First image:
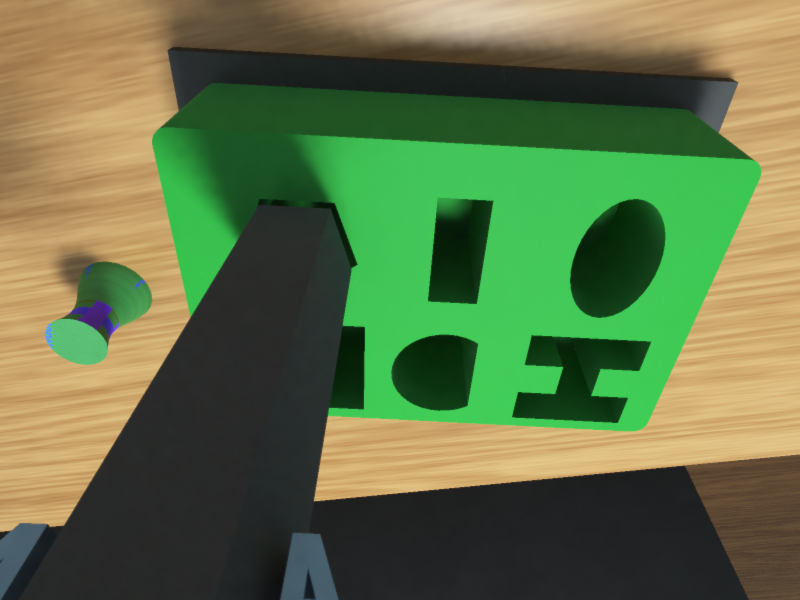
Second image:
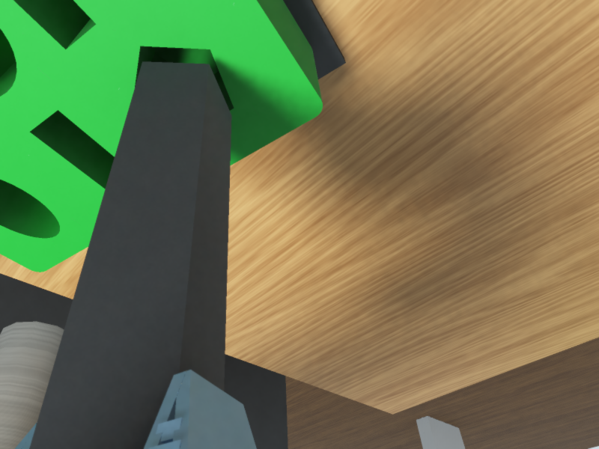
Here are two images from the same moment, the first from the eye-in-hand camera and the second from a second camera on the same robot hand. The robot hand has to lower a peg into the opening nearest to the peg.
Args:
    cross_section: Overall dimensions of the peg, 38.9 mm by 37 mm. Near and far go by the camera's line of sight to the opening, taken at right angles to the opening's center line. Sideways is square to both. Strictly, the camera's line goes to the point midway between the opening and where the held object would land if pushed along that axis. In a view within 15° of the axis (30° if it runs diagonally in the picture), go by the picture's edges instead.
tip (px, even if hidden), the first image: (297, 249)
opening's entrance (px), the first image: (300, 245)
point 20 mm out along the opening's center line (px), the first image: (289, 276)
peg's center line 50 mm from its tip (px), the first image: (268, 327)
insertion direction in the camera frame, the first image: [0.03, -0.59, 0.81]
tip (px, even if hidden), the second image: (182, 99)
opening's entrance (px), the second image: (181, 91)
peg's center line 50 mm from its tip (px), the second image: (168, 188)
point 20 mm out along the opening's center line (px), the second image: (174, 117)
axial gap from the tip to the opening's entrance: 5 mm
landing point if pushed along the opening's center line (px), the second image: (183, 93)
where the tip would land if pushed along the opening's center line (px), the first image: (299, 242)
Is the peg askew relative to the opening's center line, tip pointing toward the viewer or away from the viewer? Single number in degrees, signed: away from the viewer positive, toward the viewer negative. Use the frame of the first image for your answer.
5
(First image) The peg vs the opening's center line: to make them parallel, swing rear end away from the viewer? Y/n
yes
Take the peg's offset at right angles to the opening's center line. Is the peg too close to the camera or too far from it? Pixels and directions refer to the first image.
Too close
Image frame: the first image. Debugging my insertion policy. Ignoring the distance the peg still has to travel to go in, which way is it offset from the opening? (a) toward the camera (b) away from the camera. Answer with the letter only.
a
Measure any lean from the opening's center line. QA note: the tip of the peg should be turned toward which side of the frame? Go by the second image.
Right
